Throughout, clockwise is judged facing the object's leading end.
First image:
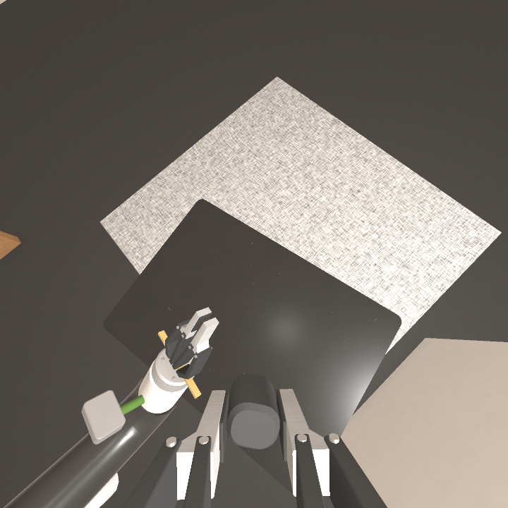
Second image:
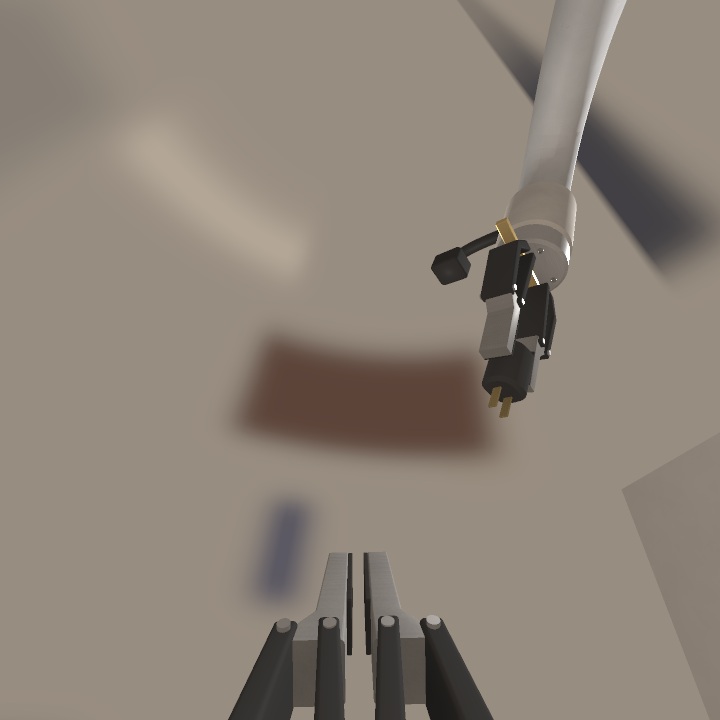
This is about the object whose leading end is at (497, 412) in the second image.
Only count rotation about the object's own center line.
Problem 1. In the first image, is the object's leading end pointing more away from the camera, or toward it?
away

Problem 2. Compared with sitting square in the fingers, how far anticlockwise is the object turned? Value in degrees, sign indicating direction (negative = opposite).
13
